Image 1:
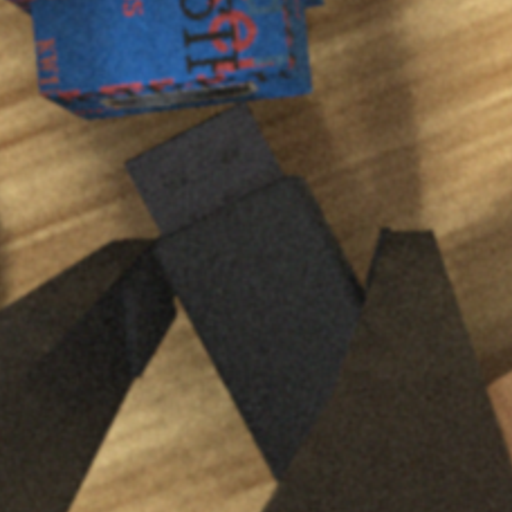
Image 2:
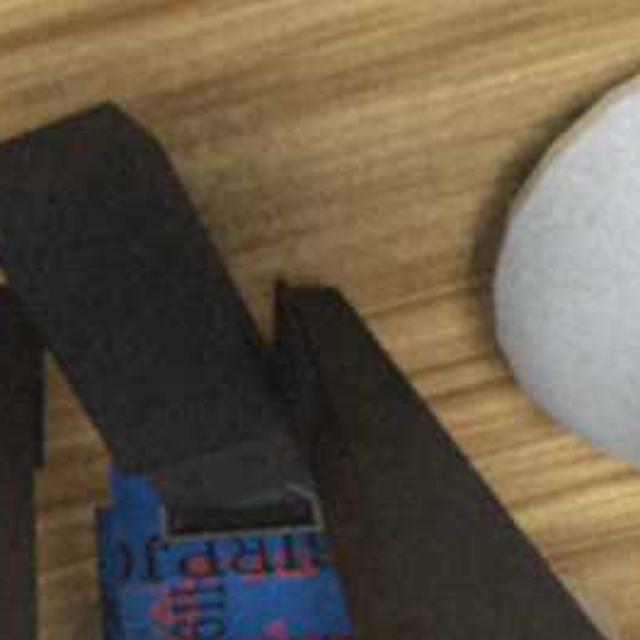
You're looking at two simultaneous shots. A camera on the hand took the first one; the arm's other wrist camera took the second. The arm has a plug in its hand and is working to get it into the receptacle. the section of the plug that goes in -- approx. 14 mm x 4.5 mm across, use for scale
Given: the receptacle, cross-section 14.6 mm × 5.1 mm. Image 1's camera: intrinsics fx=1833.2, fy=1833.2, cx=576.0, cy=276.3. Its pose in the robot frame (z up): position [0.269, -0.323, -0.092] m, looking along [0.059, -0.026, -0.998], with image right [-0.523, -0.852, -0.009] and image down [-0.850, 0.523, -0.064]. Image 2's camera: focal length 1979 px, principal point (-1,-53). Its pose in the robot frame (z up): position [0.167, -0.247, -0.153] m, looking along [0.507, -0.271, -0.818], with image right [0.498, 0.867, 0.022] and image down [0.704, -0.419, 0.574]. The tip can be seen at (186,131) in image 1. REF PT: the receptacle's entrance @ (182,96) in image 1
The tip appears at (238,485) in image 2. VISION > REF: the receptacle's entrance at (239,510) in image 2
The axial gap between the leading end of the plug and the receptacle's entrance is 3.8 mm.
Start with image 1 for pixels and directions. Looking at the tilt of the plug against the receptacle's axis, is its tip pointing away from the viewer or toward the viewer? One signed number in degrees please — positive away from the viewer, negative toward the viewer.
-4

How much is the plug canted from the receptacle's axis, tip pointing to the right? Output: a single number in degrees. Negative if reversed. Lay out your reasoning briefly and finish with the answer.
Tip at (186,131)
30 mm back along its center line: (321,385)
If it were straight, that would be at (216,418)
The difference has a component of 108.1 px to the right
At about 9.74 px/mm, that's 108.1 / 9.74 = 11.1 mm
Its rear end leans asin(11.1 / 30) = 22° that way, so its tip points to the left
So: -22

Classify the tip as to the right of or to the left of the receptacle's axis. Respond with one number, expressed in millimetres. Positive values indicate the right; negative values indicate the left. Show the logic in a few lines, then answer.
Tip at (186,131), receptacle at (182,96)
Gap along the axis ≈ 3.8 mm
Pushed straight in, it lands at (182,96)
Its miss has a component of 0.6 px to the right
Scale that way ≈ 9.79 px/mm
Offset = 0.6 / 9.79 = 0.1 mm
So: +0.1
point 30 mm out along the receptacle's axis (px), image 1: (212,382)
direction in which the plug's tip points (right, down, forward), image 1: [-0.46, -0.89, -0.07]
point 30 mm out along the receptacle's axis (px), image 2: (233,295)
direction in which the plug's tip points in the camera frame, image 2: [0.43, 0.80, 0.41]
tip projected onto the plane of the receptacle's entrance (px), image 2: (238,510)
